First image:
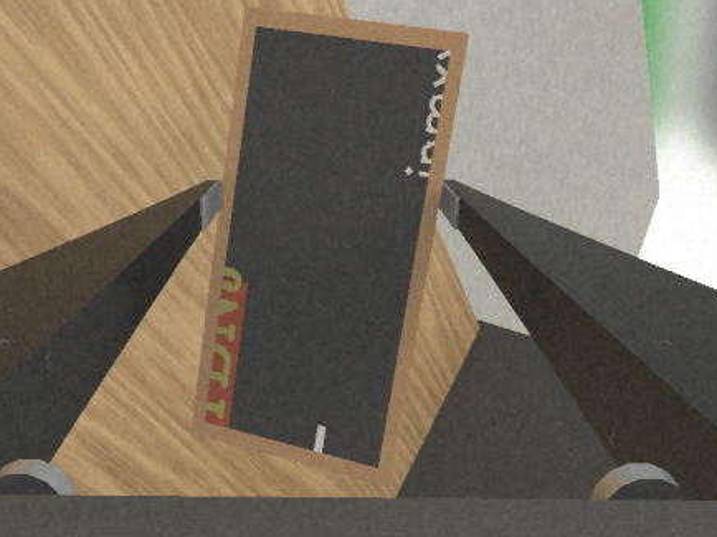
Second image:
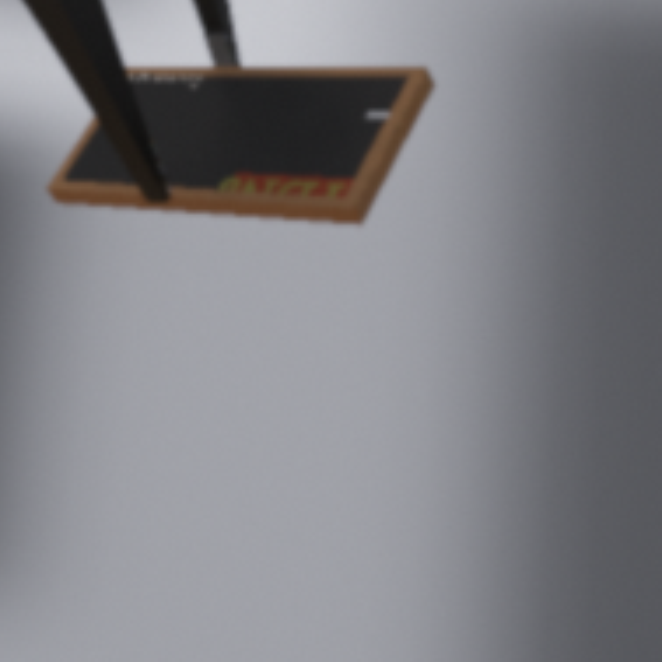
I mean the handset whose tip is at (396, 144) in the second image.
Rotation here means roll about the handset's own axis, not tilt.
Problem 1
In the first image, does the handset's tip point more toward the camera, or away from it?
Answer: away

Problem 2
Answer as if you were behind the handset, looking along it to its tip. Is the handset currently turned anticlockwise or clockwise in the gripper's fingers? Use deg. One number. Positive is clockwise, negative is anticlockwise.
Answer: 11

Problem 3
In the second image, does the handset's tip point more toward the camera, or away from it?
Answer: toward

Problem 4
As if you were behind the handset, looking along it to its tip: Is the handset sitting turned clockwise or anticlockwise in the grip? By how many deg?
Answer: clockwise, 11°
